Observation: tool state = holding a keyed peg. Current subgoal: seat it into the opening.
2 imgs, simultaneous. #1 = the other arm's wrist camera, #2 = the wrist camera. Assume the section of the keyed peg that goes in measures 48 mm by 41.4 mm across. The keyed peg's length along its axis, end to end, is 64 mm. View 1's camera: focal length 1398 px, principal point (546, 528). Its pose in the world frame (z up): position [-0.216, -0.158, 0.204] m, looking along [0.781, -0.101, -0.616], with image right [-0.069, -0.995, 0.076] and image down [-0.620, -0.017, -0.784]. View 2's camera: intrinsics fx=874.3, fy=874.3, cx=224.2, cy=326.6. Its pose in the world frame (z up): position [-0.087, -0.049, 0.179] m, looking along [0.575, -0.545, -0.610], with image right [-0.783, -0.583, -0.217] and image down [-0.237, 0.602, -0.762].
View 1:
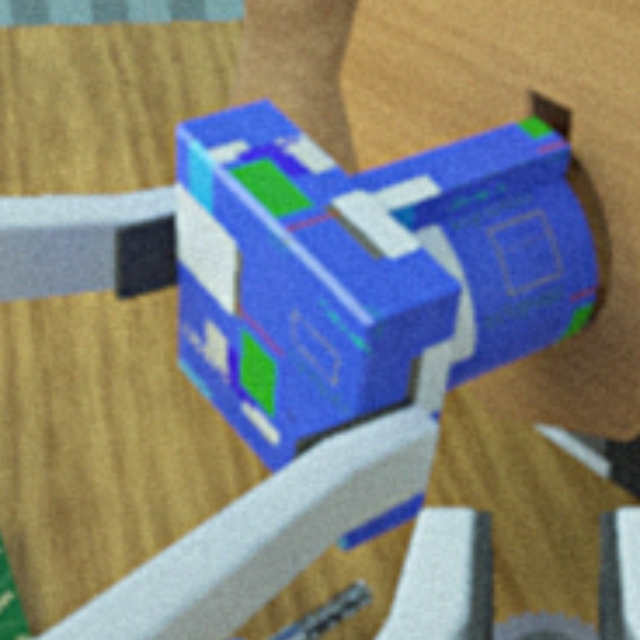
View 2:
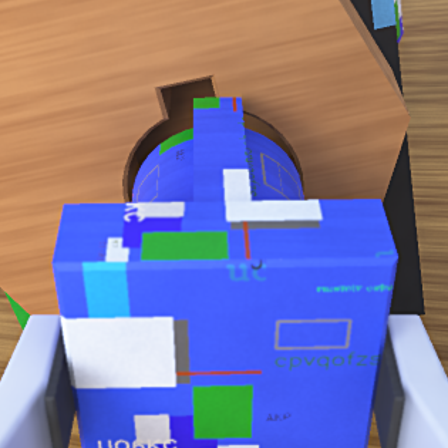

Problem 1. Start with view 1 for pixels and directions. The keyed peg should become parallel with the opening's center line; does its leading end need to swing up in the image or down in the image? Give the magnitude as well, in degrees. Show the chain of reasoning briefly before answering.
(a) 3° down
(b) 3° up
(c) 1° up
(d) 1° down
Leading end at (527, 244)
50 mm back along its center line: (325, 323)
If it were straight, that would be at (322, 311)
The difference has a component of 12.0 px down in the image
At about 5.47 px/mm, that's 12.0 / 5.47 = 2.2 mm
Its tail end leans asin(2.2 / 50) = 3° that way, so its leading end points up in the image
So: a
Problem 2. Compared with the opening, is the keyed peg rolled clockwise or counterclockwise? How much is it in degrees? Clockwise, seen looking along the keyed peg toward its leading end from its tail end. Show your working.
Across its leading end, its midline runs from (465, 189) to (592, 303)
Matched to the opening, that would run from (464, 207) to (595, 284)
So it's rolled about 13° clockwise
So: 13° clockwise
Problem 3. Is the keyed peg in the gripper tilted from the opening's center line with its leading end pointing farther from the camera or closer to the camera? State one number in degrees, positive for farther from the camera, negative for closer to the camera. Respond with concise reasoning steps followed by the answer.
Leading end at (527, 244)
50 mm back along its center line: (325, 323)
If it were straight, that would be at (322, 311)
The difference has a component of 1.4 px farther from the camera
At about 2.56 px/mm, that's 1.4 / 2.56 = 0.5 mm
Its tail end leans asin(0.5 / 50) = 1° that way, so its leading end points closer to the camera
So: -1
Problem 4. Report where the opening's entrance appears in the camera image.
(538, 233)
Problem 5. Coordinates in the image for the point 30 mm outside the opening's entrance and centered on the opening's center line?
(422, 271)
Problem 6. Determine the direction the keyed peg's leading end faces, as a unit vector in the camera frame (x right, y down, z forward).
[0.75, -0.40, 0.53]
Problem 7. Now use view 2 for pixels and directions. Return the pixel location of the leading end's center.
(217, 201)
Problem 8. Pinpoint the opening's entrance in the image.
(213, 190)
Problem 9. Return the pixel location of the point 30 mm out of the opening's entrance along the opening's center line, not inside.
(212, 259)
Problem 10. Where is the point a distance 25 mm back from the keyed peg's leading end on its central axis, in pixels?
(220, 263)
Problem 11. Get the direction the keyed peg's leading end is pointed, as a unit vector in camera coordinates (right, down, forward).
[-0.03, -0.65, 0.76]
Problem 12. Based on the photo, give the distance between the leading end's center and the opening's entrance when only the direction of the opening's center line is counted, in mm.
3.8
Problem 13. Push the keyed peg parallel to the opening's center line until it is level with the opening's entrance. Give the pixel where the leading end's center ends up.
(217, 193)
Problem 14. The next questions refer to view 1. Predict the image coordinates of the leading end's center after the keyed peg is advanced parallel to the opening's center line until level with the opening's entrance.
(541, 240)
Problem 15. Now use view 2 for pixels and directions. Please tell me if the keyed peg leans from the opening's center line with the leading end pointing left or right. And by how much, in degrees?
1° left
